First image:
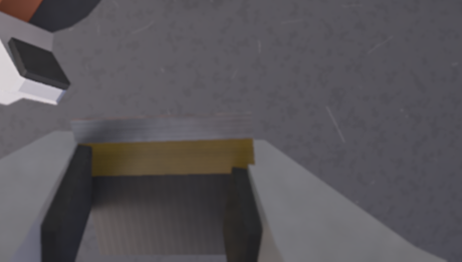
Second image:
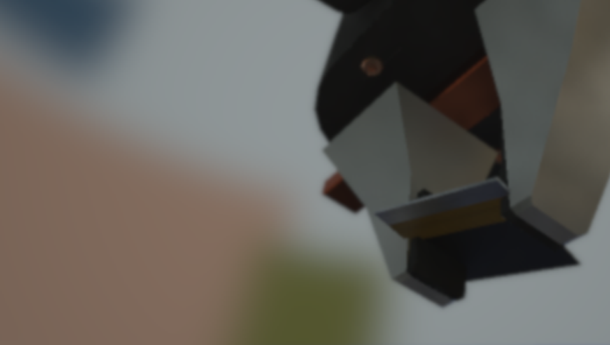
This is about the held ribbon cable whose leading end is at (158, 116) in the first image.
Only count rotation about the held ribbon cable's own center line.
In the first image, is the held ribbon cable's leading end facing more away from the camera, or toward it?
toward
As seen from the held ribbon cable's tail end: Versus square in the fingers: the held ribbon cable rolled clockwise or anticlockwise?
anticlockwise
